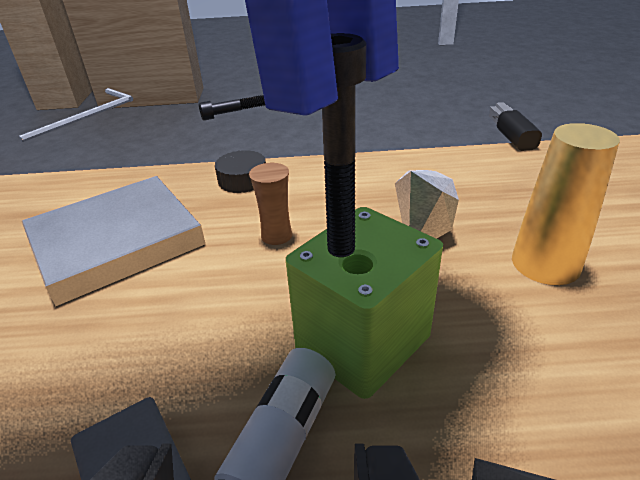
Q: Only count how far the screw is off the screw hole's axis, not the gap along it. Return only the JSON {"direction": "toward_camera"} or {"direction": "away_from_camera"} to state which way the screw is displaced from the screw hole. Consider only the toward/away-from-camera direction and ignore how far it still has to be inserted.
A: {"direction": "toward_camera"}

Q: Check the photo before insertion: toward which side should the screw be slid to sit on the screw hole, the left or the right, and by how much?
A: The right, 5 mm

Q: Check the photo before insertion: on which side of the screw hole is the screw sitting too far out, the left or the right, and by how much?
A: The left, 5 mm

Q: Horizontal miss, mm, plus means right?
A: -5 mm
